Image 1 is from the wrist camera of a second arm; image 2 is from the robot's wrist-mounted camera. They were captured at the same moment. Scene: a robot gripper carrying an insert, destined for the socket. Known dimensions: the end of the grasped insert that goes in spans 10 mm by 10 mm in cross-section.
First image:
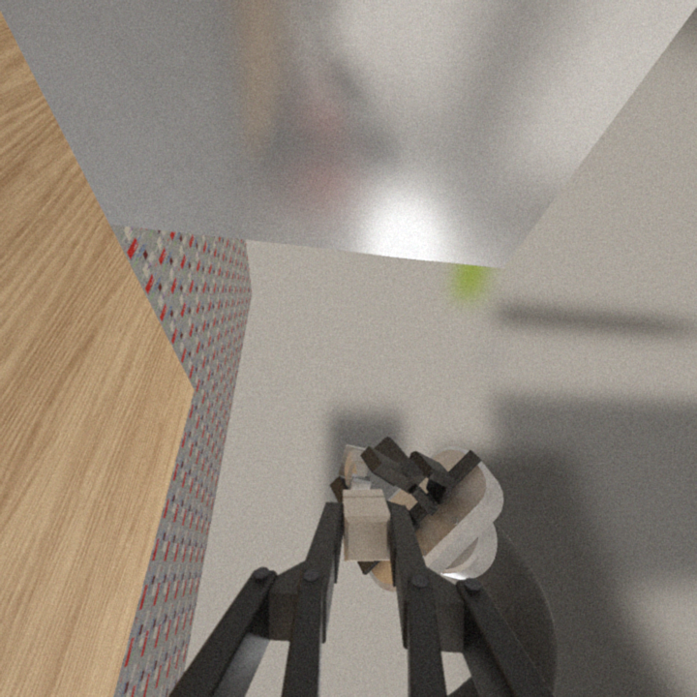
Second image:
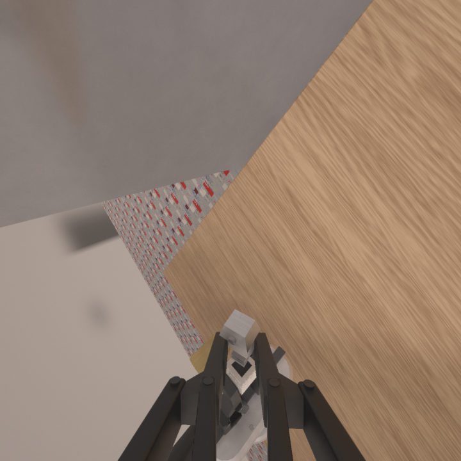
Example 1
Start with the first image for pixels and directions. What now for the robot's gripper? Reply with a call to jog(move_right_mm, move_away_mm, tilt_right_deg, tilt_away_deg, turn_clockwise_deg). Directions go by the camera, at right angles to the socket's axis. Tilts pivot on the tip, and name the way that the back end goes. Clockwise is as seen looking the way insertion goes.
jog(-0.4, -0.4, 1, 3, 14)
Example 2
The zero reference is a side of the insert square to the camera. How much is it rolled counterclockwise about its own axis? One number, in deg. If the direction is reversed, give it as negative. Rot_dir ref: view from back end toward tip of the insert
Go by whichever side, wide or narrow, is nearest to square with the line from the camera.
25
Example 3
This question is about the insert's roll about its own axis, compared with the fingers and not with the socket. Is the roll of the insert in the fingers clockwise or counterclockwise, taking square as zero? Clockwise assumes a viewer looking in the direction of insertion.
clockwise
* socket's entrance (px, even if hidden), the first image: [362, 508]
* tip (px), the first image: [360, 491]
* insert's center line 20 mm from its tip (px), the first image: [356, 473]
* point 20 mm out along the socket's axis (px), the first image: [358, 488]
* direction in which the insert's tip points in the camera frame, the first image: [0.07, 0.08, -0.99]
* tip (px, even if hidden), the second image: [241, 356]
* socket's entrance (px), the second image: [241, 365]
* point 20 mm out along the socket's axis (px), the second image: [241, 354]
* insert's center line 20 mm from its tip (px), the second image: [240, 342]
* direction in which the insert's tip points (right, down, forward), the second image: [0.06, 0.82, 0.57]
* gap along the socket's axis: 17.5 mm
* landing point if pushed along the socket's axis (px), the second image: [241, 365]
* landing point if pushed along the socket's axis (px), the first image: [363, 509]
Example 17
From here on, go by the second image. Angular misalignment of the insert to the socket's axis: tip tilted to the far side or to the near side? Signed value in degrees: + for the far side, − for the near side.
-3
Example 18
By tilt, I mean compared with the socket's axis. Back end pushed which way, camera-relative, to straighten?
Toward the camera.
